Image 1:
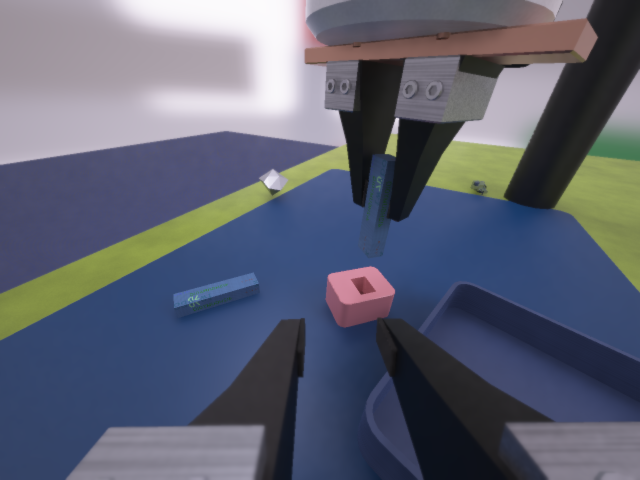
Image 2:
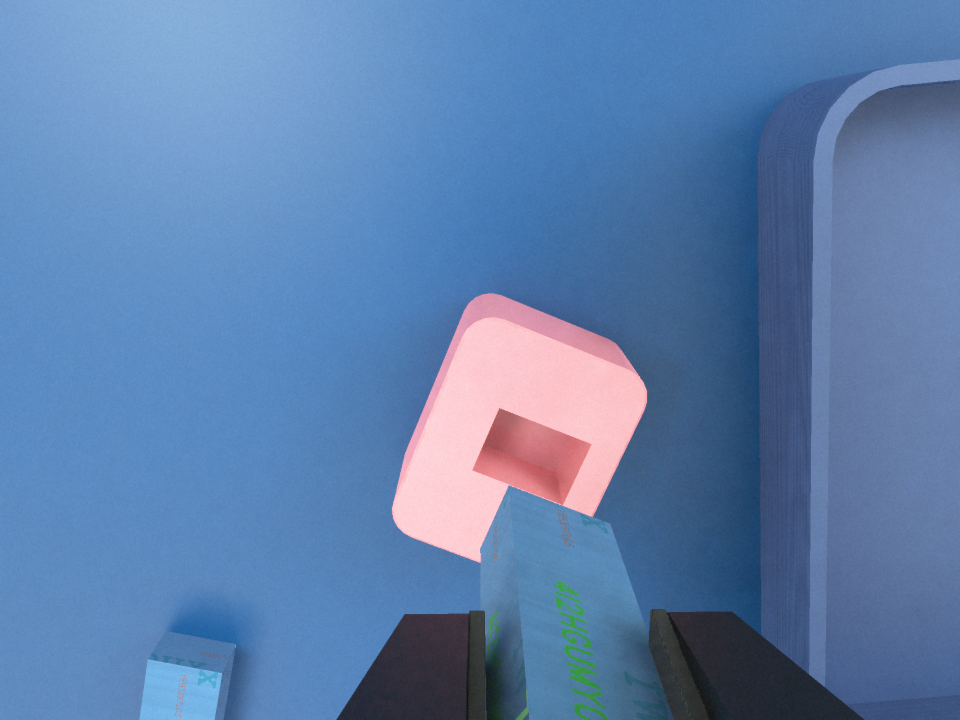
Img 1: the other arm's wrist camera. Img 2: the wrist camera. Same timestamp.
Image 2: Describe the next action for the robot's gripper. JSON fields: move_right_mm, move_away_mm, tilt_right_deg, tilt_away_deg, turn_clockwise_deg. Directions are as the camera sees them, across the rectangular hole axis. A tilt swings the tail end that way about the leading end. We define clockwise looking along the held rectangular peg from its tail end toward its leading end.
{"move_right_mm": 0.0, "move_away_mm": 0.1, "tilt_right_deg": 0, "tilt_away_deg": 0, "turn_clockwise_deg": 0}
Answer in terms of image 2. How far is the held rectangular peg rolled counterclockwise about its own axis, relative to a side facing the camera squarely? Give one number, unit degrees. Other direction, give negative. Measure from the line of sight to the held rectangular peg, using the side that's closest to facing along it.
-32
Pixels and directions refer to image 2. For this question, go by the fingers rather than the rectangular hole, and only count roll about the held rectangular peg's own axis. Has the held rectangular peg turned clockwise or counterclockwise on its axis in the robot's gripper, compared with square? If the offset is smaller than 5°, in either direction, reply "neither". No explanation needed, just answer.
Clockwise
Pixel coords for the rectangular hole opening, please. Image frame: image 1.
(363, 285)
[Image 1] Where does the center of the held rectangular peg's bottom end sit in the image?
(369, 250)
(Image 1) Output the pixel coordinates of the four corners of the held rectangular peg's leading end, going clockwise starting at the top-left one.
(357, 245), (371, 243), (382, 256), (368, 258)
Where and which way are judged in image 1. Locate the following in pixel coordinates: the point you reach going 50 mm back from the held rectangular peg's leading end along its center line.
(387, 160)
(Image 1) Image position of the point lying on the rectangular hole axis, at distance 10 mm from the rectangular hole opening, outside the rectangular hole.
(365, 272)
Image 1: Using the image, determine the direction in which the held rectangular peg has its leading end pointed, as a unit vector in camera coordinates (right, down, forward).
[-0.05, 0.84, 0.54]
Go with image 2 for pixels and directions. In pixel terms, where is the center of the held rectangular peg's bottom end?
(545, 536)
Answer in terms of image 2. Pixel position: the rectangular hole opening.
(531, 457)
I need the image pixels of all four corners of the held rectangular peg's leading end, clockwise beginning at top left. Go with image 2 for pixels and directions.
(508, 484), (610, 523), (580, 585), (480, 548)
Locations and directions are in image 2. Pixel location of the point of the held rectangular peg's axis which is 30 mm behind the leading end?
(572, 700)
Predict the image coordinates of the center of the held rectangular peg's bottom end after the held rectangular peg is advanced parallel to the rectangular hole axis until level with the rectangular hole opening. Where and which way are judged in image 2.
(531, 456)
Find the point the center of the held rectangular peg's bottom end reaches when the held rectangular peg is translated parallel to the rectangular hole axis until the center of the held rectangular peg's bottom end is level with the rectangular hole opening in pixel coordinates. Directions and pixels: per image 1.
(363, 285)
